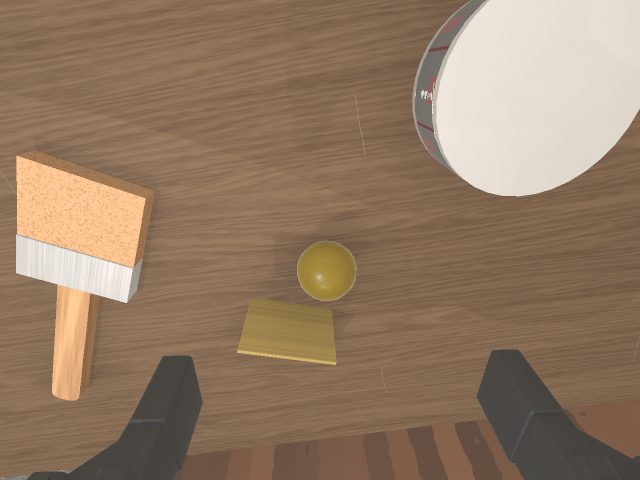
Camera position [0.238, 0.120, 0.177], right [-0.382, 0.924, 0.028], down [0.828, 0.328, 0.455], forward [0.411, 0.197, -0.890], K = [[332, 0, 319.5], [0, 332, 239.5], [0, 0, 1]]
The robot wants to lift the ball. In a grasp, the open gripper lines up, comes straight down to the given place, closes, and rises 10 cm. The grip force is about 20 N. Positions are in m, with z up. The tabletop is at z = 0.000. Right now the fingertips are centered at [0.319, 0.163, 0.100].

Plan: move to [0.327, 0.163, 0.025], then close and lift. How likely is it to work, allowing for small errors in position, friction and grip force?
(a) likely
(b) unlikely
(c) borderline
c
